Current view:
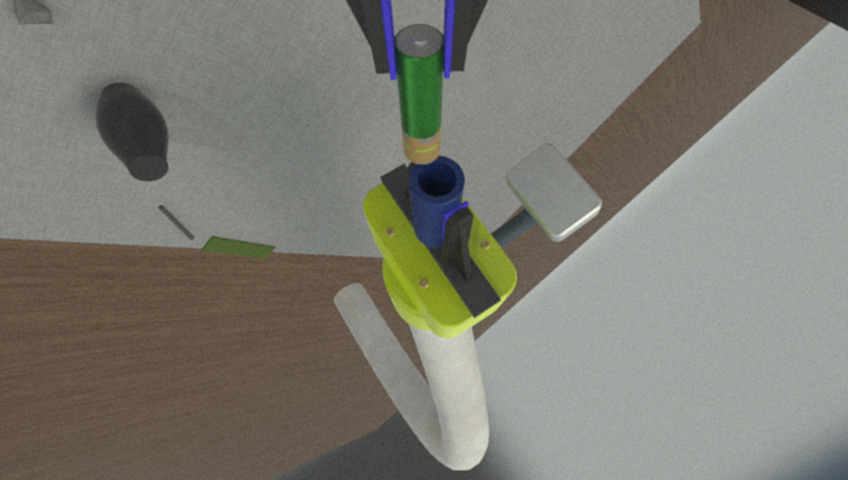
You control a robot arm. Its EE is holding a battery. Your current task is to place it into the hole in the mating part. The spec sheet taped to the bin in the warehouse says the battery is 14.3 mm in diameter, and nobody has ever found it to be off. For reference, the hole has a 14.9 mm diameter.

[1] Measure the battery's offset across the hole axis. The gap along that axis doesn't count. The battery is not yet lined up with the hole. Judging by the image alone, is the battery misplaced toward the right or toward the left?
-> Toward the left

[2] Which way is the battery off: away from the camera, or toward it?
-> away

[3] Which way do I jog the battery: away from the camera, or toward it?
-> toward

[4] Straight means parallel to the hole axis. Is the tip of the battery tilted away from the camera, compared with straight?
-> No

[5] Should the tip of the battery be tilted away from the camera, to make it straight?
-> Yes

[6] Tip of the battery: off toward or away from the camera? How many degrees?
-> Toward, 5.1°
